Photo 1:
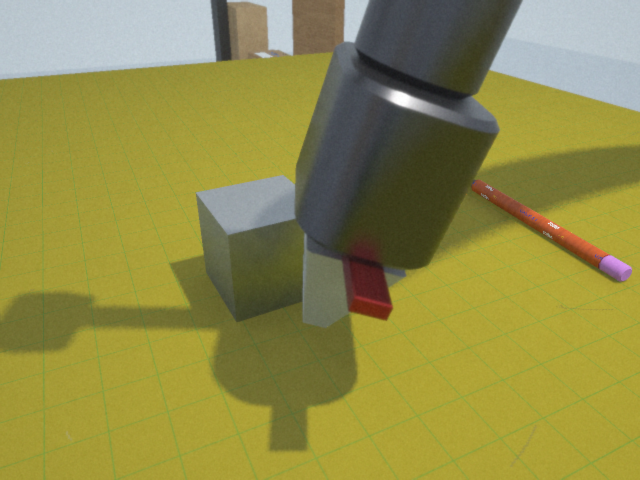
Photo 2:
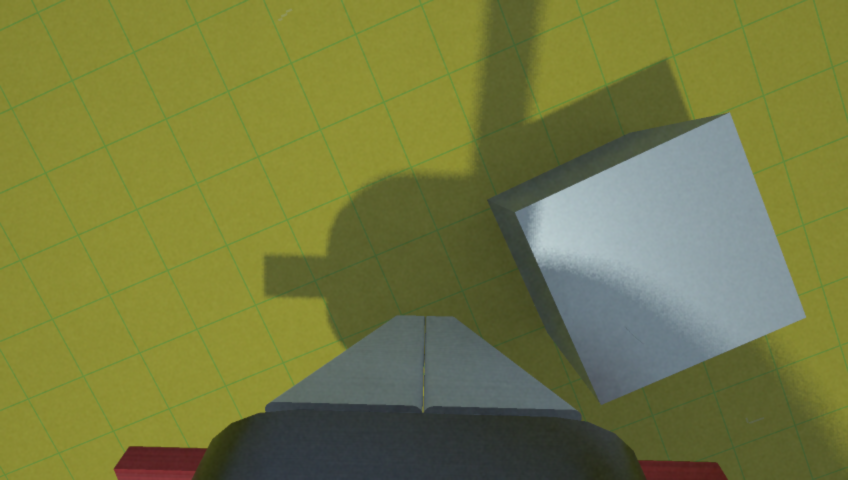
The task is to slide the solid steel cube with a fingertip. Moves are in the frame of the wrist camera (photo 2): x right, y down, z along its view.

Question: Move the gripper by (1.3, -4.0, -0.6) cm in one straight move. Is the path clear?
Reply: No.
